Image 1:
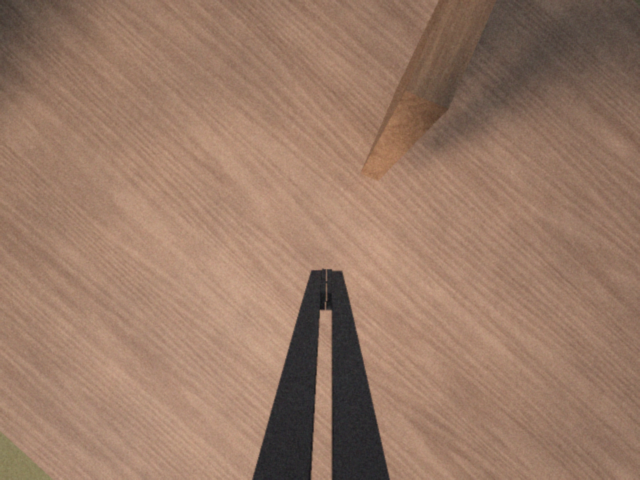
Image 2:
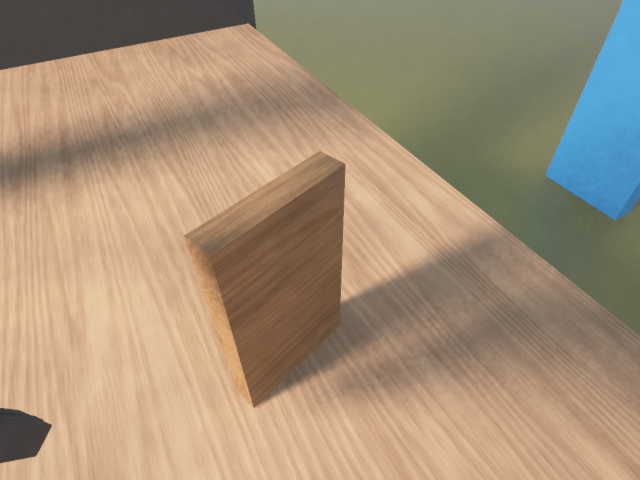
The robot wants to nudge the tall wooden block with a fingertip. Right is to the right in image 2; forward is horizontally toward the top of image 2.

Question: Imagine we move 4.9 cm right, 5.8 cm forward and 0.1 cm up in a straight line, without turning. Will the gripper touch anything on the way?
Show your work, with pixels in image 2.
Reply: Path of the gripper's tip: [31, 432] to [217, 285]
Height above the table: 8.3 cm to 8.5 cm
After 6.4 cm, a finger hits the tall wooden block at [211, 296].
Answer: Yes
